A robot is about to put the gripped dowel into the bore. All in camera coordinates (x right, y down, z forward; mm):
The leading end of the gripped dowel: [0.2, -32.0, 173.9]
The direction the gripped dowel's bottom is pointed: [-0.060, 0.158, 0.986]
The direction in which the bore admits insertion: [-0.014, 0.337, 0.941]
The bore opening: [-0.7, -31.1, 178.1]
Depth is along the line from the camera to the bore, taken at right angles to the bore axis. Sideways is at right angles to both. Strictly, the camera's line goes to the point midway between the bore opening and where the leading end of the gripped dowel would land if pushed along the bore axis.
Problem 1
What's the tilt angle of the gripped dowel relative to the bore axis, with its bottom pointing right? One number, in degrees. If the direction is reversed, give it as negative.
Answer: -3
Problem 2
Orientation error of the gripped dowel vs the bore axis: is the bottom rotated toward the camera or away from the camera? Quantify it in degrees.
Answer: away, 11°
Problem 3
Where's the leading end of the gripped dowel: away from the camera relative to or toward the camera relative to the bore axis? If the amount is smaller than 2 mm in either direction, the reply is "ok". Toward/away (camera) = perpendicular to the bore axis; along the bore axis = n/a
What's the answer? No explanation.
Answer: ok
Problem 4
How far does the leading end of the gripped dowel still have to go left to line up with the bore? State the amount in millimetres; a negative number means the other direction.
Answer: 0.8
